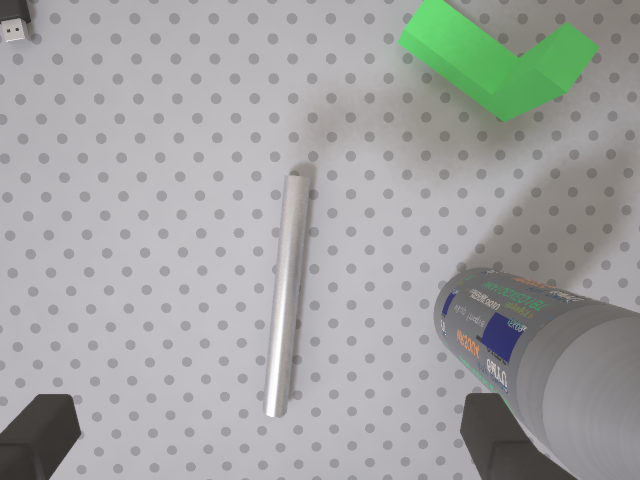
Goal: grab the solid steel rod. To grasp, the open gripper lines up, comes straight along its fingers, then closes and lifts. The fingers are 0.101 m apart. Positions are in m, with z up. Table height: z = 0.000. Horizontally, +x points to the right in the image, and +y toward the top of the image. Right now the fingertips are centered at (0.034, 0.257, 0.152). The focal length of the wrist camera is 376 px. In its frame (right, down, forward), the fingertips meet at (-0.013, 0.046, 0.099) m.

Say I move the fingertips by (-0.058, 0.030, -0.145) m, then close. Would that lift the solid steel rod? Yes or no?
No
